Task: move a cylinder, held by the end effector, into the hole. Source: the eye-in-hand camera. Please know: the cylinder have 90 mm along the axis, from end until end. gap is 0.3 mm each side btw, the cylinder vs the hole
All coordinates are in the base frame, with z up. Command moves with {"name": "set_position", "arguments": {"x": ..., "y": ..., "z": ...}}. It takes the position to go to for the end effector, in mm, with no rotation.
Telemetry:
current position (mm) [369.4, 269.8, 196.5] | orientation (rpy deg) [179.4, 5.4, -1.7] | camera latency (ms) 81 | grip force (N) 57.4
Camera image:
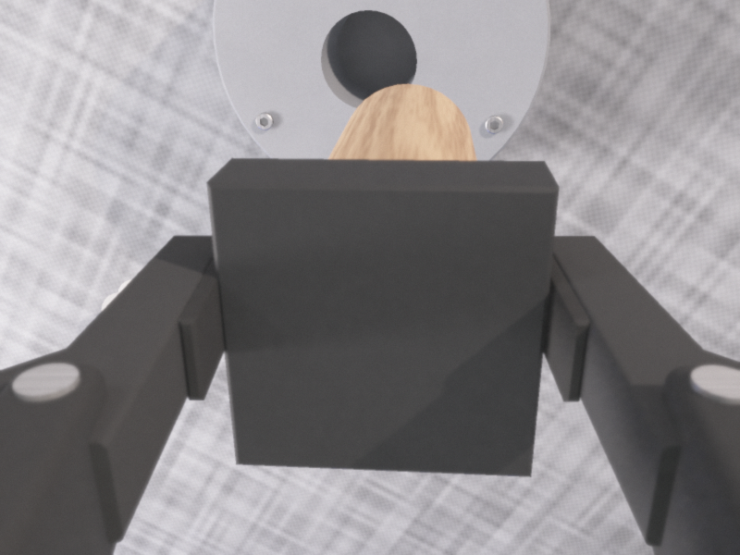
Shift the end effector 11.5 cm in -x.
{"name": "set_position", "arguments": {"x": 254.4, "y": 269.8, "z": 196.5}}
